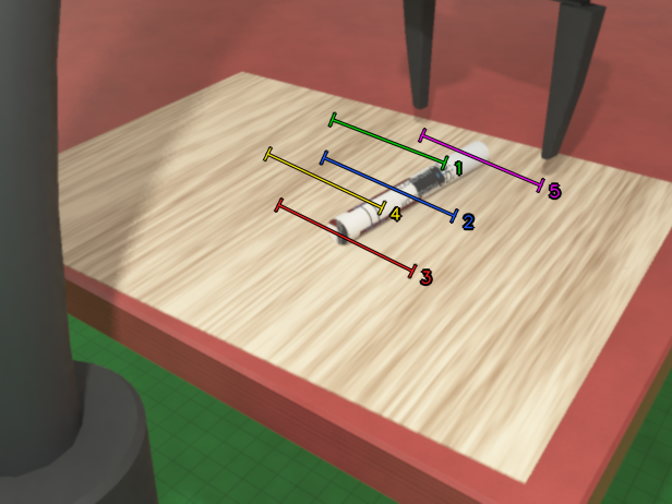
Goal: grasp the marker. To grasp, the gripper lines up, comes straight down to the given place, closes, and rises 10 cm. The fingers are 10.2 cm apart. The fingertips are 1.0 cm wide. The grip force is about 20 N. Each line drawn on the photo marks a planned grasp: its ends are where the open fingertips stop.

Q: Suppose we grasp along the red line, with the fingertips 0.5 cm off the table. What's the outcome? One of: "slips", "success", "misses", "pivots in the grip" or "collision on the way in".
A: success
